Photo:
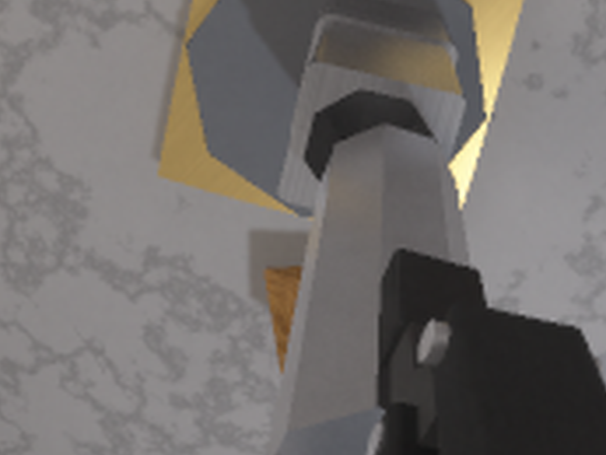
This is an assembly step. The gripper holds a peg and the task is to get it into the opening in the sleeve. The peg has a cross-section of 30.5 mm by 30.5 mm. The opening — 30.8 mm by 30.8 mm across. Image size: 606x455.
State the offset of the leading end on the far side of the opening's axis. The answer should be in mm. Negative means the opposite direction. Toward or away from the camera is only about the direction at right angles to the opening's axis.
6.1

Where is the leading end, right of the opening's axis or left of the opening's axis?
right

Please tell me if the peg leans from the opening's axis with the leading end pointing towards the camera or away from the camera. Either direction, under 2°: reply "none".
towards

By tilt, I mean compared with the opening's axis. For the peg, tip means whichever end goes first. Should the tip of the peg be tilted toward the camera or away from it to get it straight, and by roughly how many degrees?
Away from the camera, 3°
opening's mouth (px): (370, 150)
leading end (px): (387, 184)
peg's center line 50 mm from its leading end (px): (385, 306)
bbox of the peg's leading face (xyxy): [321, 126, 453, 239]
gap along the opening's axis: 7.0 mm
